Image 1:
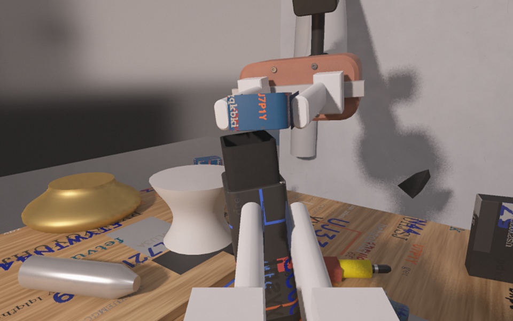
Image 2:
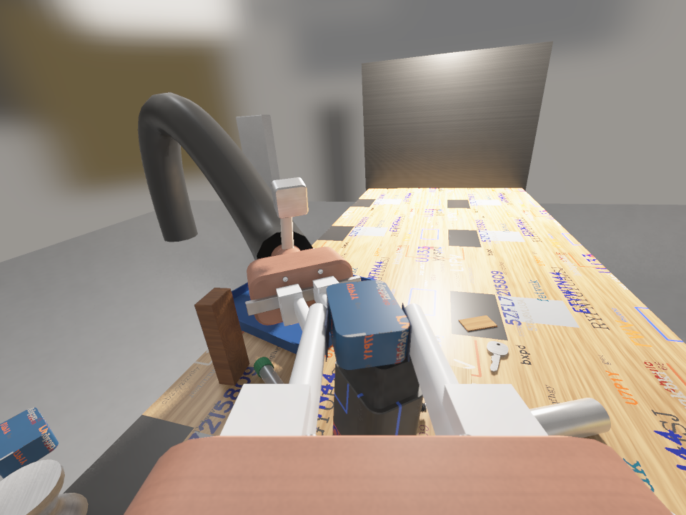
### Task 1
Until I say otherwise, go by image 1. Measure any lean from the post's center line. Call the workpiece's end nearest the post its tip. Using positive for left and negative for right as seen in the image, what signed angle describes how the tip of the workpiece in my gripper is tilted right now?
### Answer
4°

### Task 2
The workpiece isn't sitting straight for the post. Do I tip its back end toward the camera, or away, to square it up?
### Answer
Toward

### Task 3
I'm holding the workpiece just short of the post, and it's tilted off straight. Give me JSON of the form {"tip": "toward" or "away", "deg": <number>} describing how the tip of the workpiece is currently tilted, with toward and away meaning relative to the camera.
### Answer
{"tip": "toward", "deg": 4}

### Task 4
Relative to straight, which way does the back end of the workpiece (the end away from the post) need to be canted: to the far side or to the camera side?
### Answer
Camera side

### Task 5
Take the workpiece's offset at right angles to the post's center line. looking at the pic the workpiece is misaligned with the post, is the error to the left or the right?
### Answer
to the right

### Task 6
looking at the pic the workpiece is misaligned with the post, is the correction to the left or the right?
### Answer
to the left

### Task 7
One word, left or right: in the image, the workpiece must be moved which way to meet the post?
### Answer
left
